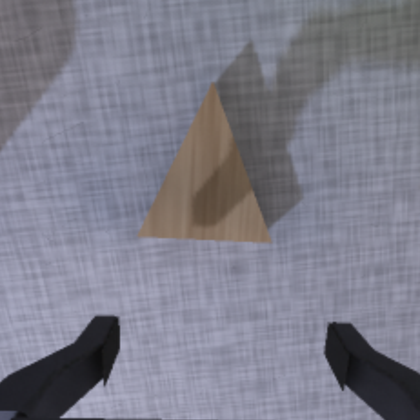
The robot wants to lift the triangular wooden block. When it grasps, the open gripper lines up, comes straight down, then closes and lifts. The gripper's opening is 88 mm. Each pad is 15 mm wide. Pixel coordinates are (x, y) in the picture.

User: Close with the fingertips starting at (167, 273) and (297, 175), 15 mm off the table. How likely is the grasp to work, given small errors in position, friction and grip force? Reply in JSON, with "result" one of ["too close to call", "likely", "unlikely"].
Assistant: {"result": "too close to call"}
